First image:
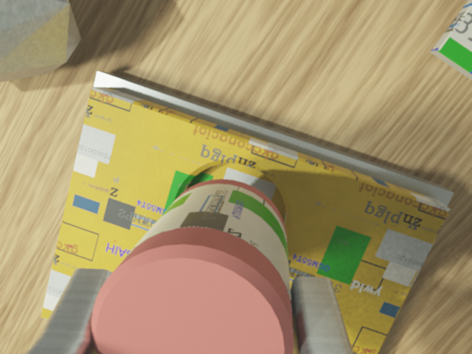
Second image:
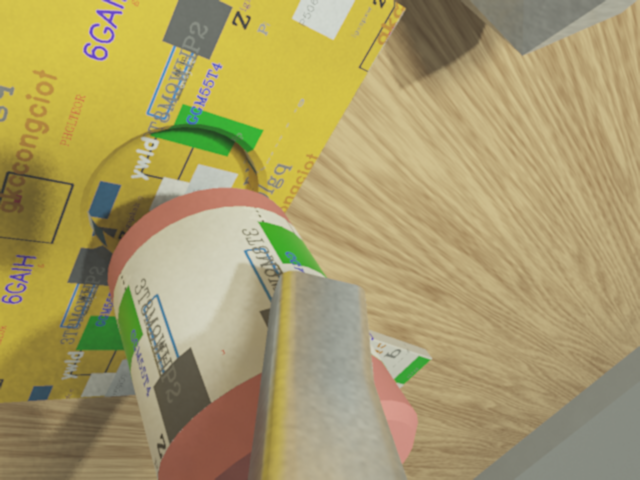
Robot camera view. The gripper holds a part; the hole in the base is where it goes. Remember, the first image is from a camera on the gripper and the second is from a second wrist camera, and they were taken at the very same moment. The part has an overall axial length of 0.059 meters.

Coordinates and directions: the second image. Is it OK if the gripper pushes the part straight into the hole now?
Yes. It's lined up and straight, so push it straight in.
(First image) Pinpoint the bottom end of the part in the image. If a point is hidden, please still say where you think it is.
(224, 237)
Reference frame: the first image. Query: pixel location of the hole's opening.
(231, 217)
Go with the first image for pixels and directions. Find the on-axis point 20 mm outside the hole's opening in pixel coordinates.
(224, 236)
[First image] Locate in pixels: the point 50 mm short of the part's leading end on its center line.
(196, 320)
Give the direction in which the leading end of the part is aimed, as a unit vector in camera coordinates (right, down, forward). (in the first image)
[0.10, -0.23, 0.97]
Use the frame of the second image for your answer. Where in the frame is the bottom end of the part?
(204, 259)
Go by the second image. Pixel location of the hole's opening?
(181, 207)
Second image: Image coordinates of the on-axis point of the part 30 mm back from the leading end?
(249, 358)
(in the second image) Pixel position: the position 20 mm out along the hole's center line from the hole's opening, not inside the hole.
(203, 257)
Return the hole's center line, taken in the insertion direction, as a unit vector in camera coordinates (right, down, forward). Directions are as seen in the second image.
[-0.44, -0.63, 0.64]
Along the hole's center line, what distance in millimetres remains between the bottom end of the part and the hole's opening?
20.6 mm
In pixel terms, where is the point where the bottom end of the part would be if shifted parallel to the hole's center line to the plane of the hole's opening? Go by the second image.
(181, 207)
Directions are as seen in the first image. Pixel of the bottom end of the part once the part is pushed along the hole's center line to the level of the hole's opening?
(231, 217)
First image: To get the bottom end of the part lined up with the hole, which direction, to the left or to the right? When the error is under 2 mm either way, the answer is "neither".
neither
